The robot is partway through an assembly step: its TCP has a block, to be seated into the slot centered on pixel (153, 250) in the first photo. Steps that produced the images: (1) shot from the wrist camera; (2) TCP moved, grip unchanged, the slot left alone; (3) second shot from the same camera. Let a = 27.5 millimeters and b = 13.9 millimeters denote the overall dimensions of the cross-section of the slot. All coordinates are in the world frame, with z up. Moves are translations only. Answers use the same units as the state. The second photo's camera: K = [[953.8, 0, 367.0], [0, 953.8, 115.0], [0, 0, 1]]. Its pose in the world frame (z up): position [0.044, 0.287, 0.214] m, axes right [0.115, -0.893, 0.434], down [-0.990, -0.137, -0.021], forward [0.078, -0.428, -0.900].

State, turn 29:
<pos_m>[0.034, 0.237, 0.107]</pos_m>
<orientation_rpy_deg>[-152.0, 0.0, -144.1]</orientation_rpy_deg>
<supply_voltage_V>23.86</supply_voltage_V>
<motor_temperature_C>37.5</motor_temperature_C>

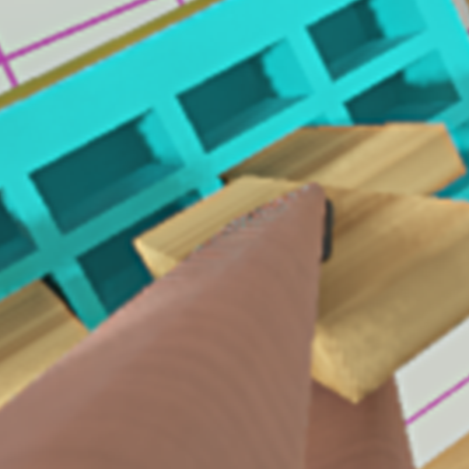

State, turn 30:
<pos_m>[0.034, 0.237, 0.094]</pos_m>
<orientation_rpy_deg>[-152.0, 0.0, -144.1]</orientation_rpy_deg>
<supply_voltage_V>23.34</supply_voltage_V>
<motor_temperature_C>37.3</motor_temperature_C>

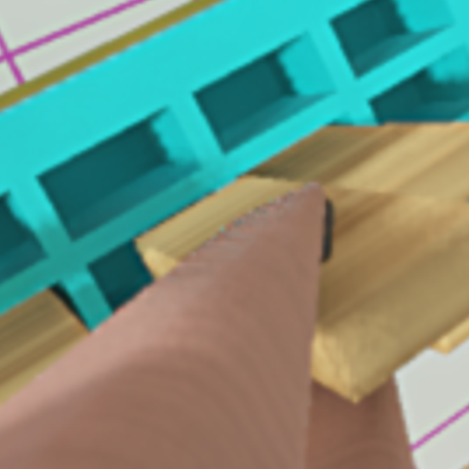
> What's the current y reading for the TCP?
0.237 m
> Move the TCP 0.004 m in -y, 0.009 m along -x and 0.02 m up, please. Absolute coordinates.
[0.025, 0.233, 0.114]
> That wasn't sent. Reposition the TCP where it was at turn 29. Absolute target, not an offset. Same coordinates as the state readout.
[0.034, 0.237, 0.107]
